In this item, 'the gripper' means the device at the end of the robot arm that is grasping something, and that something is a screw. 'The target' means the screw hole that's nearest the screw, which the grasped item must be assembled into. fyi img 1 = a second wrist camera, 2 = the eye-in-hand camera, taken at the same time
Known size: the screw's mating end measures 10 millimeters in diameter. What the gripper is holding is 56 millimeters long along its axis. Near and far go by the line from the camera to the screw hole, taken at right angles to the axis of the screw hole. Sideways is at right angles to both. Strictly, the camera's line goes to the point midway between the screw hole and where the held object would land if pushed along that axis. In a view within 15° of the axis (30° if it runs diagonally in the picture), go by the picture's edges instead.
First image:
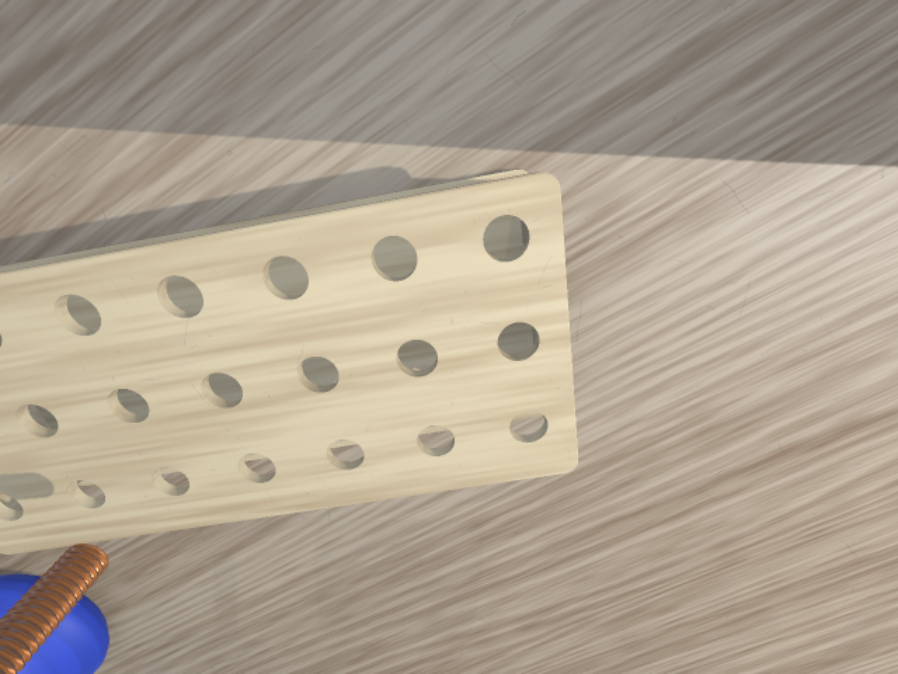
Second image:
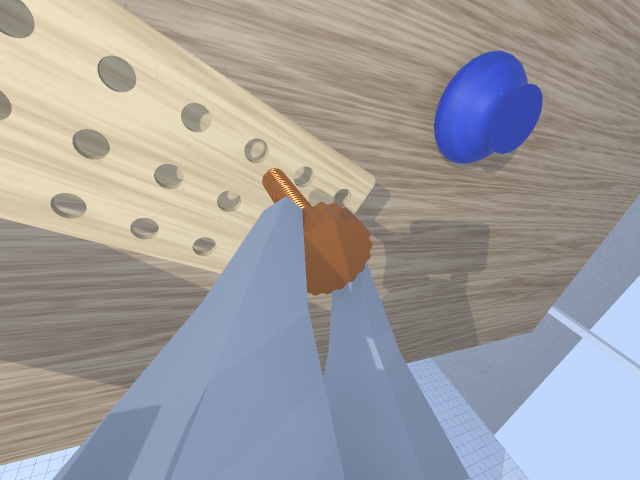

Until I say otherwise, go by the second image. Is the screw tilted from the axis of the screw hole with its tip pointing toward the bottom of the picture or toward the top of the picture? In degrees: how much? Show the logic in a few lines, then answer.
Tip at (273, 179)
50 mm back along its center line: (322, 247)
If it were straight, that would be at (322, 247)
The difference has a component of 0.0 px toward the top of the picture
At about 3.03 px/mm, that's 0.0 / 3.03 = 0.0 mm
Its back end leans asin(0.0 / 50) = 0° that way
Answer: 0°

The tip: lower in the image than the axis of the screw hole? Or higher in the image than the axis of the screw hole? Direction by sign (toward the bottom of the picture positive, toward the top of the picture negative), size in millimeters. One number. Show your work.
Tip at (273, 179), screw hole at (256, 151)
Gap along the axis ≈ 28.4 mm
Pushed straight in, it lands at (258, 157)
Its miss has a component of 6.9 px toward the bottom of the picture
Scale that way ≈ 2.13 px/mm
Offset = 6.9 / 2.13 = 3.2 mm
Answer: 3.2
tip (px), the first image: (89, 556)
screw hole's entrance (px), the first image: (170, 481)
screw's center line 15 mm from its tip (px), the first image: (34, 617)
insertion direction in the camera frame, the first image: [-0.01, -0.39, 0.92]
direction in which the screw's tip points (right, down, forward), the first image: [-0.01, -0.39, 0.92]
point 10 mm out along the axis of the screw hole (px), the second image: (261, 157)
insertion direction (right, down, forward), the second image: [-0.38, -0.52, 0.77]
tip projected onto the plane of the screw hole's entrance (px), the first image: (160, 476)
